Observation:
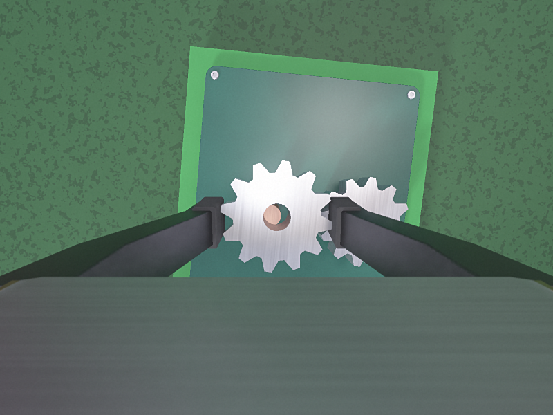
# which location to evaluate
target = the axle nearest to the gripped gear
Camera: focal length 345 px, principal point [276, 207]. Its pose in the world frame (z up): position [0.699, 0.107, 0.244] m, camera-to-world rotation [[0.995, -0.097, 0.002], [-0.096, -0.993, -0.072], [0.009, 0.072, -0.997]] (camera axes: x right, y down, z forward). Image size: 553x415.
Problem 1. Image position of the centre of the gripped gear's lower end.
[275, 212]
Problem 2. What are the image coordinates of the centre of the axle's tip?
[269, 215]
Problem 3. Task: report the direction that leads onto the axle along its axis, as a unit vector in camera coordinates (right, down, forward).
[-0.01, -0.07, 1.00]
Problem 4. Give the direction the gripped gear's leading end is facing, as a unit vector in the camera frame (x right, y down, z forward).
[-0.03, -0.08, 1.00]
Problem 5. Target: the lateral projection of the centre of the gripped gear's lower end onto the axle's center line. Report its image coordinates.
[269, 215]
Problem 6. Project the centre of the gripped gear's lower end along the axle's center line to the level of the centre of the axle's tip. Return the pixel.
[275, 212]
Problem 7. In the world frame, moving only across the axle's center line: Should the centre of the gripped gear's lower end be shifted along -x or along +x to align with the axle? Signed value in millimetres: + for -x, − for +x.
3
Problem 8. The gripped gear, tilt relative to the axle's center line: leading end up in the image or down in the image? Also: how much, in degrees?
0°
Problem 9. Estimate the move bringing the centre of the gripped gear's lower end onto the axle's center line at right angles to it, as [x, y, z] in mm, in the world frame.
[-3.0, -1.4, 0.0]
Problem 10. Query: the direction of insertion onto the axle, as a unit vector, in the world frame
[0.00, 0.00, -1.00]
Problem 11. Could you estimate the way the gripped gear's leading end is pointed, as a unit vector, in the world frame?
[-0.02, 0.01, -1.00]
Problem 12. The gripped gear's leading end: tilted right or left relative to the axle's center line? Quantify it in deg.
Left, 1°
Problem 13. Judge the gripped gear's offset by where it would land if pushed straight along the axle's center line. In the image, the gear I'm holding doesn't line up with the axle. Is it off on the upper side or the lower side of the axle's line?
upper
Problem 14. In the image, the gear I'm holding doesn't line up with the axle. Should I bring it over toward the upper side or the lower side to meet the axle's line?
lower
